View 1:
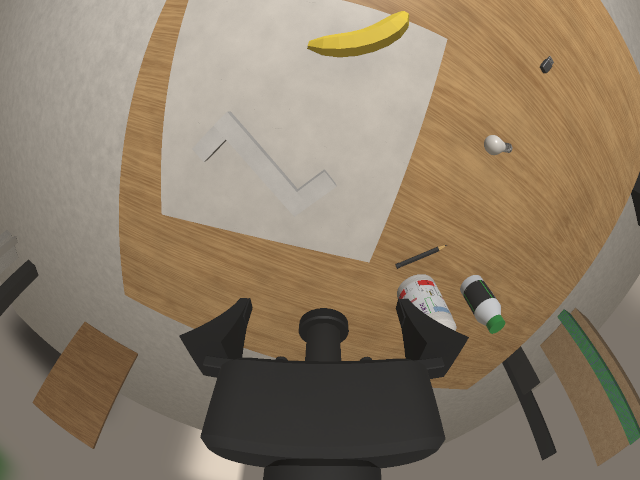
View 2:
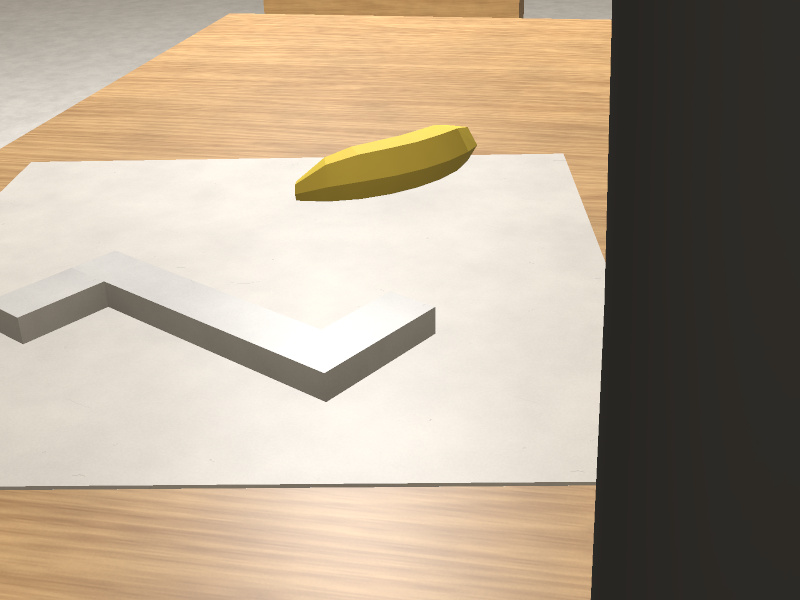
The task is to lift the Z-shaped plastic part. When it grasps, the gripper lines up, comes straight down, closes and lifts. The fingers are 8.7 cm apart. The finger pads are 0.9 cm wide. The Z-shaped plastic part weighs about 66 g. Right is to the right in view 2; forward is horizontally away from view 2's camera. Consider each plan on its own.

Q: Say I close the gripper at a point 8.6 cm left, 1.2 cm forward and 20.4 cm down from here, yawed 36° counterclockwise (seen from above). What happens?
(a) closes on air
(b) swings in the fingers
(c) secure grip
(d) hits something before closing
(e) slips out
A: d

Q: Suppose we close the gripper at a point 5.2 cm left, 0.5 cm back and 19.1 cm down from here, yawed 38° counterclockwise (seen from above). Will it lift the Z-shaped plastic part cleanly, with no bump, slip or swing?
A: Yes.

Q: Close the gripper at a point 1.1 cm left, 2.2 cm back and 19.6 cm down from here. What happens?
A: A finger catches its edge, and pushes it aside.

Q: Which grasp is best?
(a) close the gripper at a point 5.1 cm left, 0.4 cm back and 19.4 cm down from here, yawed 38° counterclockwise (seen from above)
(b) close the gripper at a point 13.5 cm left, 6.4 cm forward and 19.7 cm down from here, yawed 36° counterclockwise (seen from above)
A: (a)

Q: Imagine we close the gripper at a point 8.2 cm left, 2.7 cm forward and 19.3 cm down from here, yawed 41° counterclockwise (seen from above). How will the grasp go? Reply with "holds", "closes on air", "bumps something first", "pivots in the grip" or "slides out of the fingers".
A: holds

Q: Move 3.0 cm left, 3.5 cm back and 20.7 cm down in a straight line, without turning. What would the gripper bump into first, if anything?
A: The table

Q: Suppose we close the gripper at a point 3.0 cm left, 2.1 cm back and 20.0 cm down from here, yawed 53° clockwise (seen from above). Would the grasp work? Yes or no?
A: No
